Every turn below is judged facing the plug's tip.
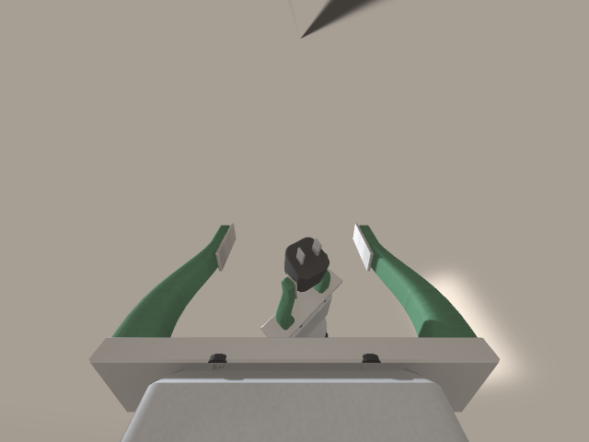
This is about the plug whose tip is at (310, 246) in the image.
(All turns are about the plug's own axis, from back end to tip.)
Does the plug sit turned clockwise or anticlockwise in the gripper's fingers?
clockwise

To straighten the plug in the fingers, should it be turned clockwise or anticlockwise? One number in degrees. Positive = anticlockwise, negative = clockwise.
12

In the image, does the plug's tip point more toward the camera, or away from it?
toward
